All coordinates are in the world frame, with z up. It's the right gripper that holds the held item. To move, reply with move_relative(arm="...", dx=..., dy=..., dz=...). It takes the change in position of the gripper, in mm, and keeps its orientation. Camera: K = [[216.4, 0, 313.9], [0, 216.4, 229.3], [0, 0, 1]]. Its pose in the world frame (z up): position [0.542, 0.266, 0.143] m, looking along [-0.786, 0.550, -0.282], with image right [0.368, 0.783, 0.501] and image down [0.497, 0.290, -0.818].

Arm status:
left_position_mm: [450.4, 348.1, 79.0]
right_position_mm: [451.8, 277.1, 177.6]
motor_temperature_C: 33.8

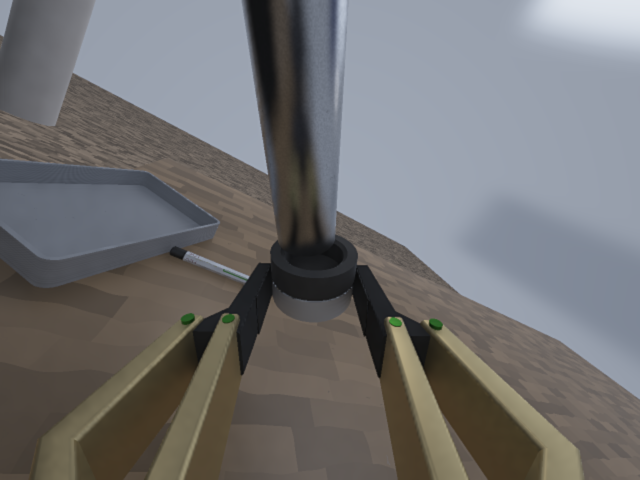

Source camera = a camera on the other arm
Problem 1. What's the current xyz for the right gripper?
[451.8, 277.1, 177.6]
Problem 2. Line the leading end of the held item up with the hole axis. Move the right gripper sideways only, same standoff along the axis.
move_relative(arm="right", dx=5.2, dy=2.5, dz=1.8)
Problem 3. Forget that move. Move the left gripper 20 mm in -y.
move_relative(arm="left", dx=0.0, dy=-20.0, dz=0.0)
